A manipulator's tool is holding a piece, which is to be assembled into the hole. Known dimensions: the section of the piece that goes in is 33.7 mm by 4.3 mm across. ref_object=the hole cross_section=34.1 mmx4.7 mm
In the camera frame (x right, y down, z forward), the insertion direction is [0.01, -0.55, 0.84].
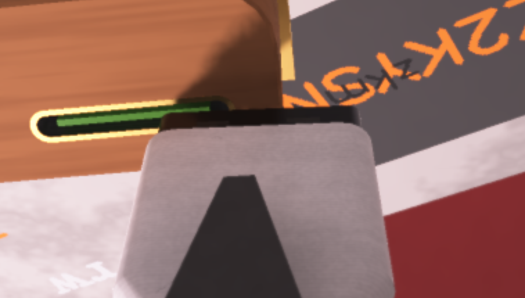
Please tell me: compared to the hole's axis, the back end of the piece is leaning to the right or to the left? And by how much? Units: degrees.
1° left
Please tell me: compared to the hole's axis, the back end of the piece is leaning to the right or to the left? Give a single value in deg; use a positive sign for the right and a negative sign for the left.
-1
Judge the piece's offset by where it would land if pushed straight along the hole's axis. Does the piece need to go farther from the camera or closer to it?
Farther from the camera, by 5.1 mm.
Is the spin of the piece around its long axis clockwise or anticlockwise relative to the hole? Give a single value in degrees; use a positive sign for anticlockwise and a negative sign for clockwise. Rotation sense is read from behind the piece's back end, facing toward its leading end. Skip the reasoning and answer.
-2
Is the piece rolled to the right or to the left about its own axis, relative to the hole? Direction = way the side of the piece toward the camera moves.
right
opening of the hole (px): (132, 119)
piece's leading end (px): (259, 118)
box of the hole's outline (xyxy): [35, 99, 229, 138]
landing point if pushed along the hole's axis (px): (259, 109)
